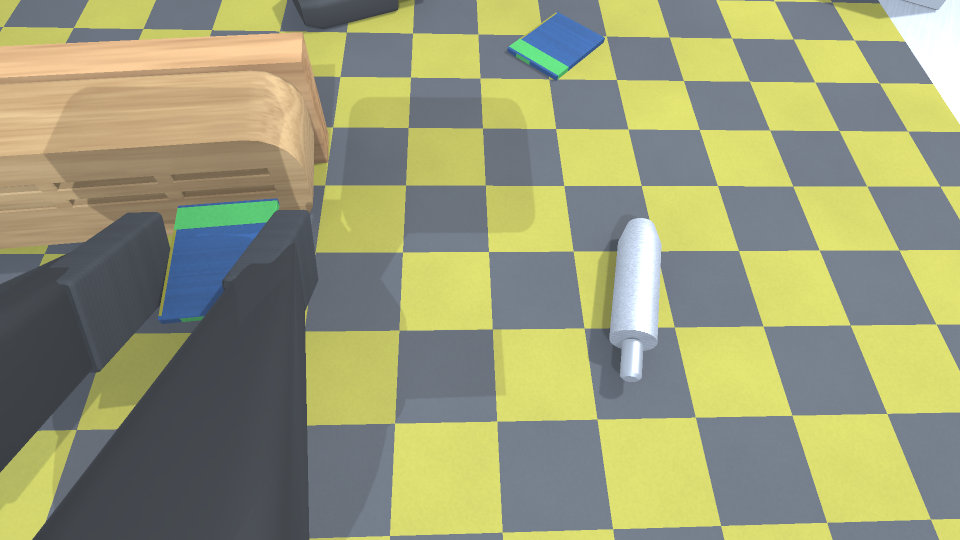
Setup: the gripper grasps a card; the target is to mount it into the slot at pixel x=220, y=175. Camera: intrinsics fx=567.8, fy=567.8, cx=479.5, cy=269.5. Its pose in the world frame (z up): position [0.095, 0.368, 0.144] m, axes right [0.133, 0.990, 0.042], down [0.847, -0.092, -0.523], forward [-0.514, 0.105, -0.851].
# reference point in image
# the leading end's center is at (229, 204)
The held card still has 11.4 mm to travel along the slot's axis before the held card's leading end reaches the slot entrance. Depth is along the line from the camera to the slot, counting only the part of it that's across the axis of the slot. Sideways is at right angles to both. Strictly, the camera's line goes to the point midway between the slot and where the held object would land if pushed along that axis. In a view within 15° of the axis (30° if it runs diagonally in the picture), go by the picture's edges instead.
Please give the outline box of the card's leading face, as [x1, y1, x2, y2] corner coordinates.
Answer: [178, 197, 279, 210]
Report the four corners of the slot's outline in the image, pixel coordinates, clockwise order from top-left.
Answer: (170, 175), (266, 168), (269, 175), (174, 181)
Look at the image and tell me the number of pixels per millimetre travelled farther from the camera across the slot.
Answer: 2.4
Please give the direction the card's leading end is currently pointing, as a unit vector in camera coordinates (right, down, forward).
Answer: [-0.13, -0.85, 0.51]
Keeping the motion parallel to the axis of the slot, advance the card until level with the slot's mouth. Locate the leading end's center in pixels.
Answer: (233, 169)
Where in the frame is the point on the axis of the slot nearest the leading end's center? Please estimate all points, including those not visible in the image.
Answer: (215, 209)
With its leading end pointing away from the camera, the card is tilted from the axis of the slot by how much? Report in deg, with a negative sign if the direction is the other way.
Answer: 0
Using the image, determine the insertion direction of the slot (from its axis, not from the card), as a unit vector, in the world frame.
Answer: [-1.00, 0.00, 0.00]
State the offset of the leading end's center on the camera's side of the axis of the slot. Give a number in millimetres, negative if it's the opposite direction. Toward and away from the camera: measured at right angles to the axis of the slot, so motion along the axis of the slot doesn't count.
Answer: 3.1
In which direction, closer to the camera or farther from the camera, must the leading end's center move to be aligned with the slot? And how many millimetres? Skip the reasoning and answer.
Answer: 3.1 mm farther
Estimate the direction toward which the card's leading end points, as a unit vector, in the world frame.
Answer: [-1.00, 0.00, 0.00]
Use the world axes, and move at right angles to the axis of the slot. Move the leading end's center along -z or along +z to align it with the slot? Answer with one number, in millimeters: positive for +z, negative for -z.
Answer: -1.8
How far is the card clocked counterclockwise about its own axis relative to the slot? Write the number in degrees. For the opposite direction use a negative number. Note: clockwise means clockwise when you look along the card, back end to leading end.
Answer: 0
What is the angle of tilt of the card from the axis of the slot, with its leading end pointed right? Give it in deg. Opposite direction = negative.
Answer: 0
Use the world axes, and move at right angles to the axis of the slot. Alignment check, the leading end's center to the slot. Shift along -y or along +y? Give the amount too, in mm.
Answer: 3.9 mm -y
